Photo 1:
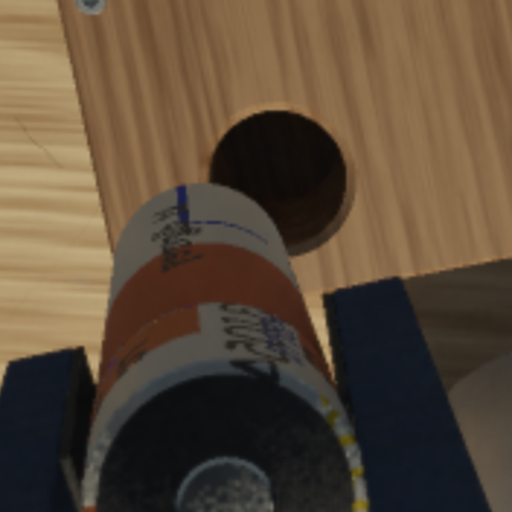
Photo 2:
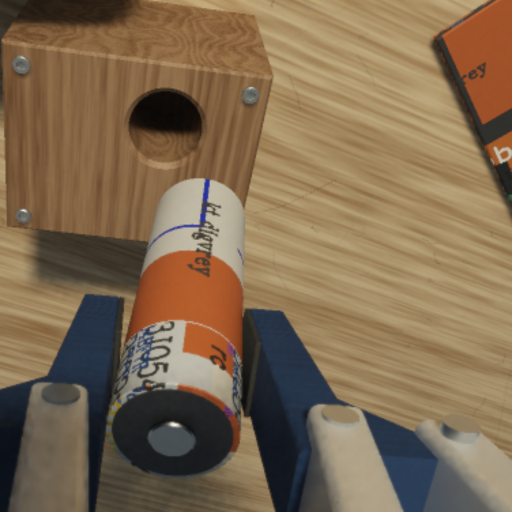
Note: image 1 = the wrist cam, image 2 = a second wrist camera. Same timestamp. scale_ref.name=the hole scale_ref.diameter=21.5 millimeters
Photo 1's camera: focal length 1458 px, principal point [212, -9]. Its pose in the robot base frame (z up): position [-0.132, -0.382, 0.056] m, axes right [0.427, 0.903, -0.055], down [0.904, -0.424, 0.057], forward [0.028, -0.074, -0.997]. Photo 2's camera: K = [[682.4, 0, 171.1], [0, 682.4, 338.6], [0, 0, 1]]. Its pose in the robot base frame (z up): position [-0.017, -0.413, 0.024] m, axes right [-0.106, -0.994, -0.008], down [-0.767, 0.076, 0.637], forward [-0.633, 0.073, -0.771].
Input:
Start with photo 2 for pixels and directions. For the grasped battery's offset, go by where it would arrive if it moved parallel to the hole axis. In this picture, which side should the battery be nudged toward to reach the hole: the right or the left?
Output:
It should be nudged toward the left.
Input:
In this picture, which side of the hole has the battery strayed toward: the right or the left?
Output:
It has strayed toward the right.
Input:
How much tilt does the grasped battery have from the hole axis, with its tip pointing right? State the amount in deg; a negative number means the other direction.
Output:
5
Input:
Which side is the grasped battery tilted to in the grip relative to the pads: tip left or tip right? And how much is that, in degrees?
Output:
right, 5°
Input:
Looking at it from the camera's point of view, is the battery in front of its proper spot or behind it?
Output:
behind
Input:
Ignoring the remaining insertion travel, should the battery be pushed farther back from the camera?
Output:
No.
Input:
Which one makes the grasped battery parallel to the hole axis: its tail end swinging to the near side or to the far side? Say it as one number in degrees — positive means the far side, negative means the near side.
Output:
2
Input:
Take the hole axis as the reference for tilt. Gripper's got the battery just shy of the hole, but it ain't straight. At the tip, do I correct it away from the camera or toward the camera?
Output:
Toward
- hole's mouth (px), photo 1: [277, 180]
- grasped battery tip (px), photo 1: [200, 268]
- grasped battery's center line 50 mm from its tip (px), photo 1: [215, 408]
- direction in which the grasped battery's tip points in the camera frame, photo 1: [-0.04, -0.05, 1.00]
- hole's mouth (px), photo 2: [165, 130]
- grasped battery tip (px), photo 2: [200, 219]
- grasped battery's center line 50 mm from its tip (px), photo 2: [182, 353]
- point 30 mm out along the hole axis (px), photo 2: [163, 177]
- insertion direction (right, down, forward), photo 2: [0.01, -0.64, 0.77]
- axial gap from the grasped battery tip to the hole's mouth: 48.8 mm
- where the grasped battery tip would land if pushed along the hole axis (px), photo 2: [196, 134]
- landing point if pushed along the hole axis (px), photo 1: [220, 190]
